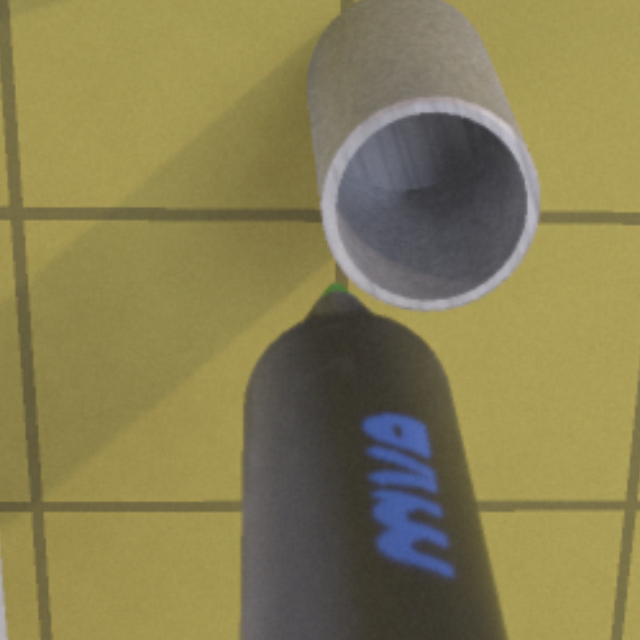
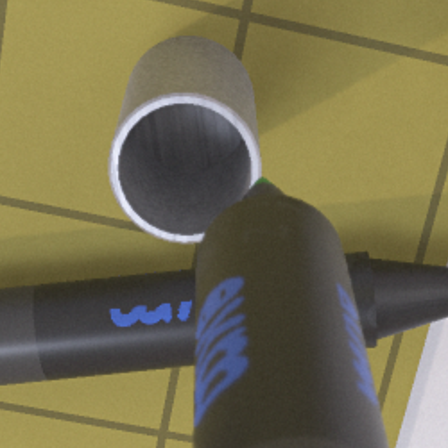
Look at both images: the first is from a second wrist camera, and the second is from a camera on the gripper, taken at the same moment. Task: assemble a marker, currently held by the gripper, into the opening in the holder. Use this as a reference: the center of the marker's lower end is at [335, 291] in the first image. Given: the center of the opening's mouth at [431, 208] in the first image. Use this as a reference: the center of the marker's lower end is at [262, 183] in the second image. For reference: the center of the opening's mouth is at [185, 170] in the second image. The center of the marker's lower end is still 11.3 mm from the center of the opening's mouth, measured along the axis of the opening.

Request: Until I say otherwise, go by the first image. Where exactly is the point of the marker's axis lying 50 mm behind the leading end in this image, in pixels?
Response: [363, 550]

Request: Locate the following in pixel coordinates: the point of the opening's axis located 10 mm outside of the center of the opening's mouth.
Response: [442, 247]

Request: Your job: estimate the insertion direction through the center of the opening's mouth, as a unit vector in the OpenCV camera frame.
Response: [-0.07, -0.54, 0.84]

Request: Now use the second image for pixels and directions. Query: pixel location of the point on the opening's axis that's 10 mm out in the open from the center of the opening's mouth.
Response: [183, 192]

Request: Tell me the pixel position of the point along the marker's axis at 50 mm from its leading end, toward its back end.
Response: [280, 360]

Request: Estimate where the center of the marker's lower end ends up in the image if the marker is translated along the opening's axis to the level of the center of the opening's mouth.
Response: [259, 158]

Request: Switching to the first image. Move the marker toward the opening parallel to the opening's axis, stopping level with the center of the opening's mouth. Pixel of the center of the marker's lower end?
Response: [329, 245]

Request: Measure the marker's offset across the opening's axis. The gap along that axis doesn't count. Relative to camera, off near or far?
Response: Far

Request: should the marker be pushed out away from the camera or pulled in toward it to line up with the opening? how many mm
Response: pulled in toward the camera, 1.4 mm

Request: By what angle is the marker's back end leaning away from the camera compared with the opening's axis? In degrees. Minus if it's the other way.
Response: -2

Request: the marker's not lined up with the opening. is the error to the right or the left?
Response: to the left
